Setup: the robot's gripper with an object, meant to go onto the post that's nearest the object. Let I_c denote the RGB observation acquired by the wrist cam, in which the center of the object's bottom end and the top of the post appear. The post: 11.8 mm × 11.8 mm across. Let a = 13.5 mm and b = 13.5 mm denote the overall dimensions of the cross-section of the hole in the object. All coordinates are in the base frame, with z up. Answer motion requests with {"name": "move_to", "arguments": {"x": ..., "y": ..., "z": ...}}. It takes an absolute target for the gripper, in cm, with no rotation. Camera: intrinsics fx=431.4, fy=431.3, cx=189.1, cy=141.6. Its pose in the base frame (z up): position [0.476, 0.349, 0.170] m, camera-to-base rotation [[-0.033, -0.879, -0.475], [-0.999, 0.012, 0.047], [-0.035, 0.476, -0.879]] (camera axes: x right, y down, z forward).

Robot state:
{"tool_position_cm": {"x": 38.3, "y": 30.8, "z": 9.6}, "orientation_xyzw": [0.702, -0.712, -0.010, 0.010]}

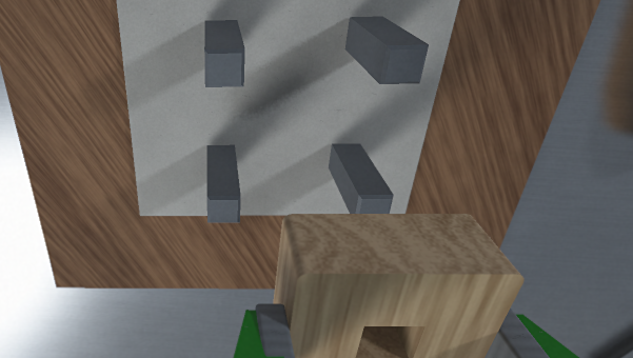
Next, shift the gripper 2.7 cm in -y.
{"name": "move_to", "arguments": {"x": 38.3, "y": 28.1, "z": 9.6}}

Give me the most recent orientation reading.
[0.702, -0.712, -0.010, 0.010]

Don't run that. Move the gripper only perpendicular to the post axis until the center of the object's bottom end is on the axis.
{"name": "move_to", "arguments": {"x": 37.9, "y": 29.2, "z": 9.6}}
